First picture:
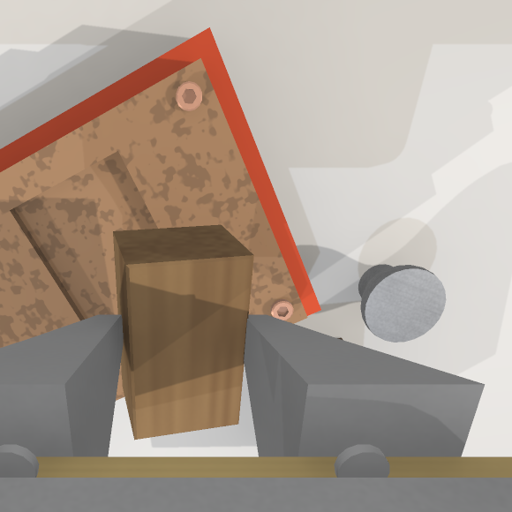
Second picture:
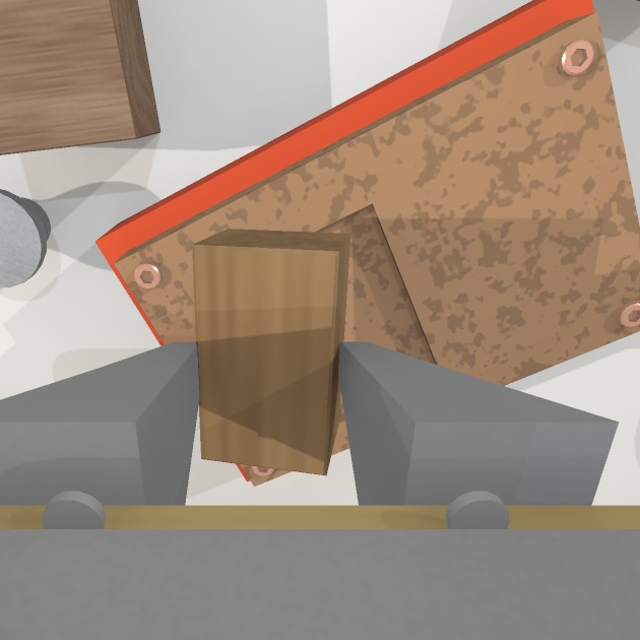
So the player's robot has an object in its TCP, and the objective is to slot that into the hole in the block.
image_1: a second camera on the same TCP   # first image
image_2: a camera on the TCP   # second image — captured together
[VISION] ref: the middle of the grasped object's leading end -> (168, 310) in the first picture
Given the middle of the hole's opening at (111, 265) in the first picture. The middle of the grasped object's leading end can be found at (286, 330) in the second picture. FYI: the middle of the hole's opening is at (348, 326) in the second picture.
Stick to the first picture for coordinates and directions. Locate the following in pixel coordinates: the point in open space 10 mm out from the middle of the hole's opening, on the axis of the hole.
(105, 278)

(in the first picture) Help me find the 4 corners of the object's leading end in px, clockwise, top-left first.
(115, 232), (218, 226), (210, 373), (124, 384)

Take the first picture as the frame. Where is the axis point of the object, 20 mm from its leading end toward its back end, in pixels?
(189, 355)

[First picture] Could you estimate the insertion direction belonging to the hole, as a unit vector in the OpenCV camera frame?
[0.00, -0.44, 0.90]

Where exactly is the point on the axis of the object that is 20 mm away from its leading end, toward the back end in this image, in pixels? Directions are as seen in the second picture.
(262, 366)

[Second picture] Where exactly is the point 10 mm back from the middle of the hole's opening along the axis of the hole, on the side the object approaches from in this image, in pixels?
(354, 343)

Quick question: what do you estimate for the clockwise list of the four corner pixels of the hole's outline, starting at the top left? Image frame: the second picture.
(243, 267), (372, 203), (443, 379), (327, 427)

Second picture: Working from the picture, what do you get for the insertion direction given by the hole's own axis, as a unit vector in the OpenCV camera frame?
[0.00, -0.44, 0.90]

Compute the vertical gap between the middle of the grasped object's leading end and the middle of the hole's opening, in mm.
16.8 mm

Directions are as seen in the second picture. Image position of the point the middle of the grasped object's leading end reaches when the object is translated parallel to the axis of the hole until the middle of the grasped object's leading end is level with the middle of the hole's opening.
(283, 303)

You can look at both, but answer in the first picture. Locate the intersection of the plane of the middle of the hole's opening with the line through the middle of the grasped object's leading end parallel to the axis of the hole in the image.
(169, 286)

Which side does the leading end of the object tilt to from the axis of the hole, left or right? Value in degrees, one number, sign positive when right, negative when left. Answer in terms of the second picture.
12

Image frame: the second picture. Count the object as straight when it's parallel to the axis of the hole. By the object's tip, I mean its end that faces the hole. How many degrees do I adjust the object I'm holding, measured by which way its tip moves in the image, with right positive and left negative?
-12°

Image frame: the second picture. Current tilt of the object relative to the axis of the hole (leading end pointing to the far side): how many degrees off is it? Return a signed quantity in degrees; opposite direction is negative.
7

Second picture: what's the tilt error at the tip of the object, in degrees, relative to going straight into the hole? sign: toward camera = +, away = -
-7°

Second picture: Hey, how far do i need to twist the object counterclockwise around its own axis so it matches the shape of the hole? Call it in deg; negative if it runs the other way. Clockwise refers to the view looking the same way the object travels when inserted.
26

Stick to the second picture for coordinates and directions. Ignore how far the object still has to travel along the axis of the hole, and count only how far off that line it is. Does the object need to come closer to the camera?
No.
